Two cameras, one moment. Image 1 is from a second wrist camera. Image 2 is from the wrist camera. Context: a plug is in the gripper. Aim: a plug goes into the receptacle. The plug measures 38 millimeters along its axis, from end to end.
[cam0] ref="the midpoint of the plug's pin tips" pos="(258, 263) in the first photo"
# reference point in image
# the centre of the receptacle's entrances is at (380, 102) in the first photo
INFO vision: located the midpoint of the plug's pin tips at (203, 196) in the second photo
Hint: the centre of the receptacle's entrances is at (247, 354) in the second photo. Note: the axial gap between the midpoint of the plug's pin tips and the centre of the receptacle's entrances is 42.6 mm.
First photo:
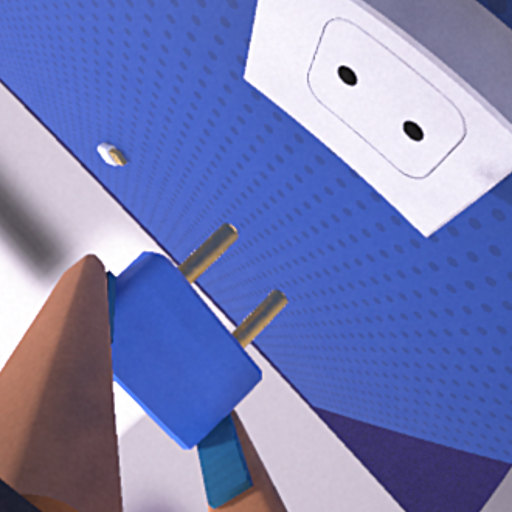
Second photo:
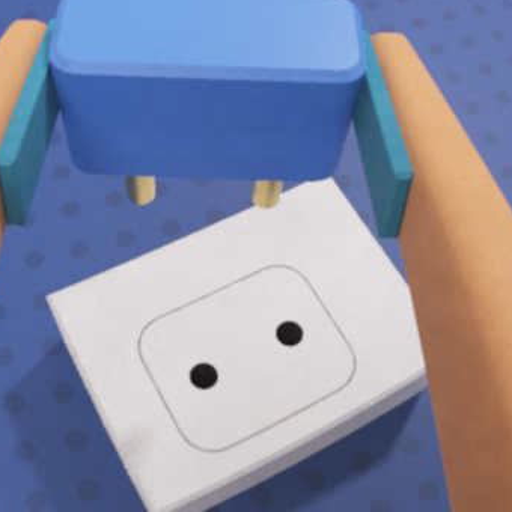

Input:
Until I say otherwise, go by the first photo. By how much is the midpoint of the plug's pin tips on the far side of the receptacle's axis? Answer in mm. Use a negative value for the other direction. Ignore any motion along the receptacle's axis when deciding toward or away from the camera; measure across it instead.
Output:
14

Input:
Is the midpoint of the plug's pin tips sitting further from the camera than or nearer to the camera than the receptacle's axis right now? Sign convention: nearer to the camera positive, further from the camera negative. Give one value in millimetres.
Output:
-14

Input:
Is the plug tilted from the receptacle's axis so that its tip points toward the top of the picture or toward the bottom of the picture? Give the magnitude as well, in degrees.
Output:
0°

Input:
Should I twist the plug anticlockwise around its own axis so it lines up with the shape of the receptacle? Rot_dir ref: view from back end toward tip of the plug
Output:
yes

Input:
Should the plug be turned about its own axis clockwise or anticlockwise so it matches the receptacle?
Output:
anticlockwise
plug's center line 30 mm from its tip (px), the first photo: (155, 364)
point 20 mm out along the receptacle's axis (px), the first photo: (330, 156)
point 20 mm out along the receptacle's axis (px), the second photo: (255, 317)
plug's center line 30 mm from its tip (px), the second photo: (207, 70)
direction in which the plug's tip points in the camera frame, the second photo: [-0.04, 0.65, 0.76]
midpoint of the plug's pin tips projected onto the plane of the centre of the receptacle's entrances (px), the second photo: (199, 303)
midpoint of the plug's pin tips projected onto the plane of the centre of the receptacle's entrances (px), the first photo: (370, 142)
